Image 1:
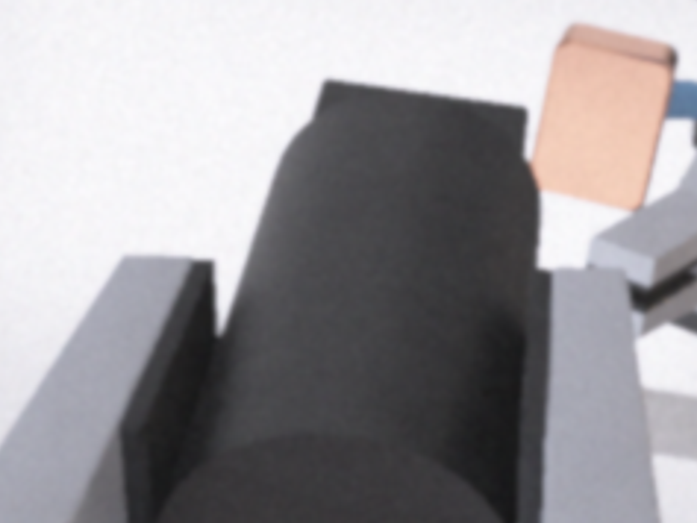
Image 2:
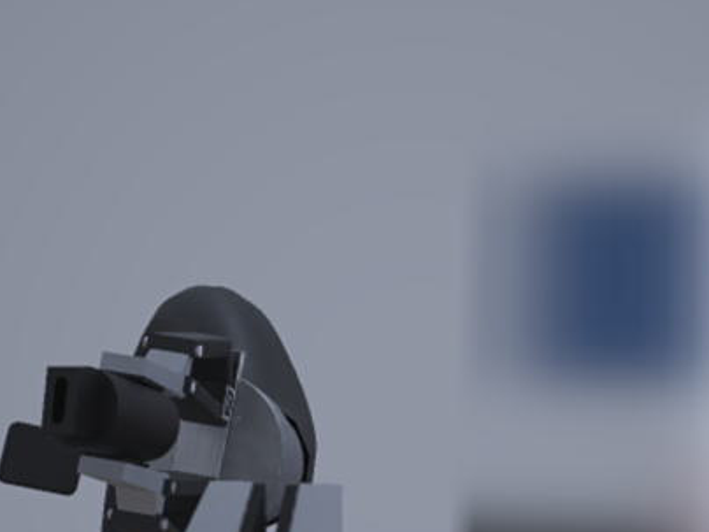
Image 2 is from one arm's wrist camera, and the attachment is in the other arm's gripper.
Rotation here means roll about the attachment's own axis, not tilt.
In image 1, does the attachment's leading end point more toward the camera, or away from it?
Away
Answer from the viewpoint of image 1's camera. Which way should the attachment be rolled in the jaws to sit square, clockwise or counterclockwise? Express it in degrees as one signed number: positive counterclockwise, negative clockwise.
7
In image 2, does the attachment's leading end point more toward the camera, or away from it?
Toward
